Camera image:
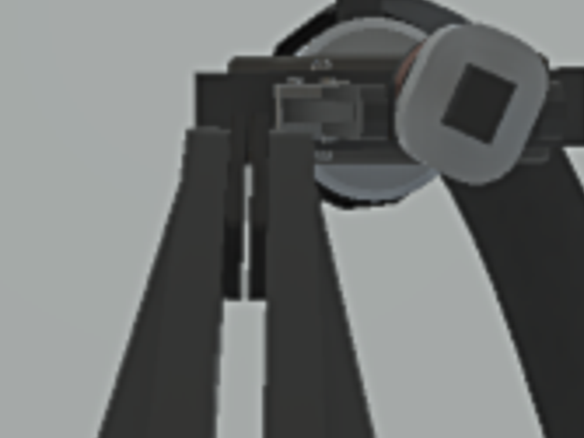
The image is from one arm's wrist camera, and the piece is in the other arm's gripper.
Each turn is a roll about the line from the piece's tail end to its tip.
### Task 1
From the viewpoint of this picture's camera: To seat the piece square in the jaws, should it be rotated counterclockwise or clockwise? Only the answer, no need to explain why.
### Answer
counterclockwise
